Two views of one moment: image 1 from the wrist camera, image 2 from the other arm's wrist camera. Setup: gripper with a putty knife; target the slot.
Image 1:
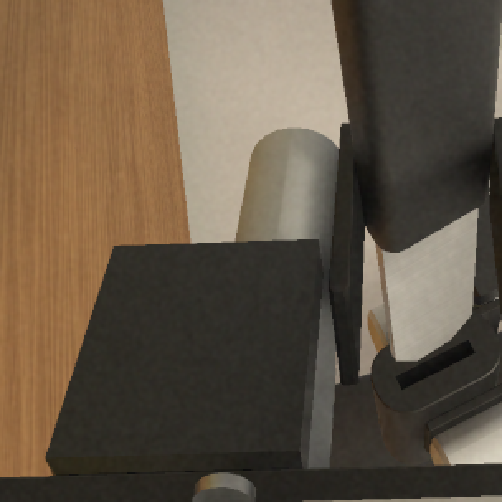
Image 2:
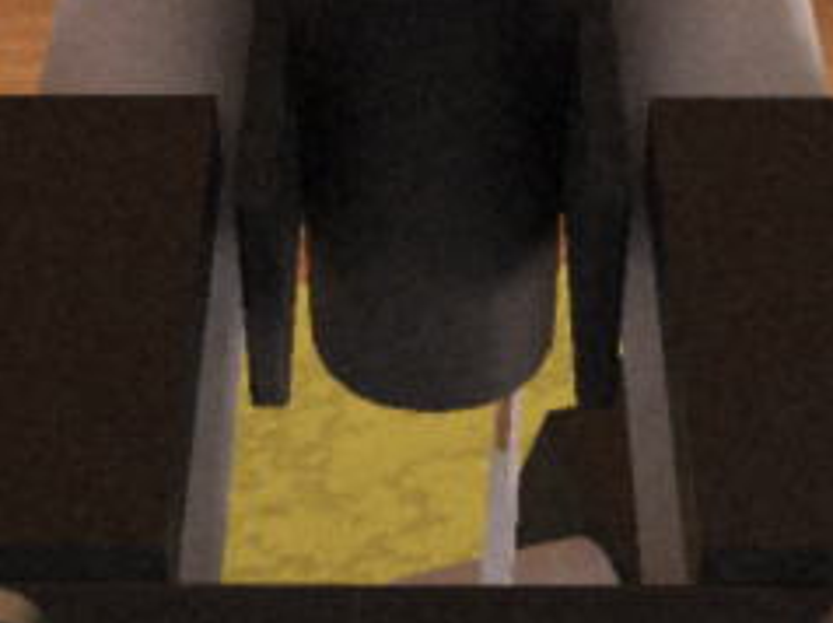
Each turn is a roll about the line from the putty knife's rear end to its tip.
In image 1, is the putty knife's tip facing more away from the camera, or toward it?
Away
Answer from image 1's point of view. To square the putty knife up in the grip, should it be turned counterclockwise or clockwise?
Clockwise
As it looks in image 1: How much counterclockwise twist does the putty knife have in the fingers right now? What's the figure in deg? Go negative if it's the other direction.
31
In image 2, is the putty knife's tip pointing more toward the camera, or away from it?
Toward
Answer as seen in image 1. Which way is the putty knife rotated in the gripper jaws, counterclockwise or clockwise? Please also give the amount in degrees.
Counterclockwise, 31 degrees
